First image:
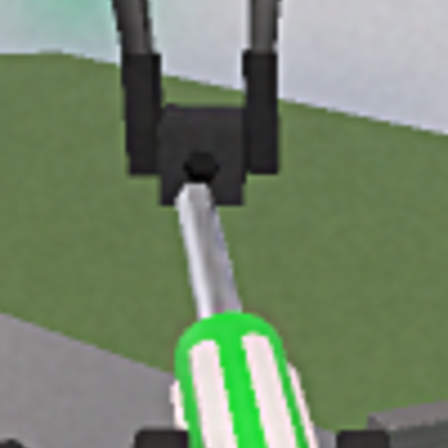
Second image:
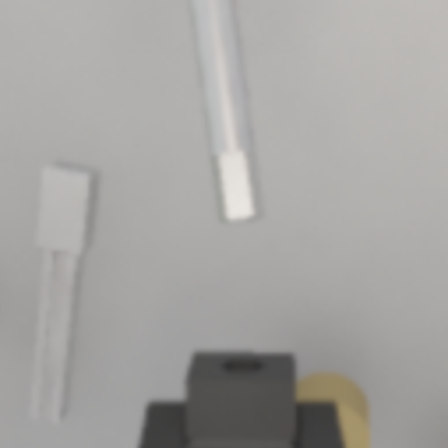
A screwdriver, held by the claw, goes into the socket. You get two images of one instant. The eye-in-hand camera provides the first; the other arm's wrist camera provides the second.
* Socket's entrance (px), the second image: (242, 366)
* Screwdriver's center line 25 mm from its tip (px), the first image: (209, 265)
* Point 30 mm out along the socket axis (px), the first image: (193, 208)
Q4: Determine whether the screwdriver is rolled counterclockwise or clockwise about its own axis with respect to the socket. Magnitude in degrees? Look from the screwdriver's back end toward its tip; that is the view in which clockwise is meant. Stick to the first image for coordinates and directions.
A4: Unclear from this view: somewhere between 25 deg clockwise and 5 deg counterclockwise. A closer look or another angle would help.
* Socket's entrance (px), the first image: (201, 167)
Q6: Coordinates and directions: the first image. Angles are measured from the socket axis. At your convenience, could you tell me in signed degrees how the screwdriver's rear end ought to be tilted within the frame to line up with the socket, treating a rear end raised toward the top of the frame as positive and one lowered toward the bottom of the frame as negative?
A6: +12°
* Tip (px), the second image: (242, 220)
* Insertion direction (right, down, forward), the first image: [-0.05, -0.43, 0.90]
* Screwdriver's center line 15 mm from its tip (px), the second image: (228, 122)
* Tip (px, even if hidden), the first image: (195, 198)
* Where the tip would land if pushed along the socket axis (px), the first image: (201, 167)
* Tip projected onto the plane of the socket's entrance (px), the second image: (242, 366)
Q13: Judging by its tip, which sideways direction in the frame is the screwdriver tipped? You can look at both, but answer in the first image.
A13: Left
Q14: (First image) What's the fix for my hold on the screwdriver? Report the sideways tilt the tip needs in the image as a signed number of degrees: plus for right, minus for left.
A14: 8°
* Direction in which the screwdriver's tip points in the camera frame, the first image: [-0.19, -0.59, 0.78]
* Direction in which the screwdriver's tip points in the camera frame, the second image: [0.14, 0.98, 0.12]
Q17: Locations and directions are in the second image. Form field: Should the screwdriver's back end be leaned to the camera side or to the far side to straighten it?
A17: The back end should be leaned 12° to the camera side.
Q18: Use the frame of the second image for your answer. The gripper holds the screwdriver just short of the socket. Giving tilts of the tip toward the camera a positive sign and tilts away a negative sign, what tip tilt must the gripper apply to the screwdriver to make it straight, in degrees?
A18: -12°
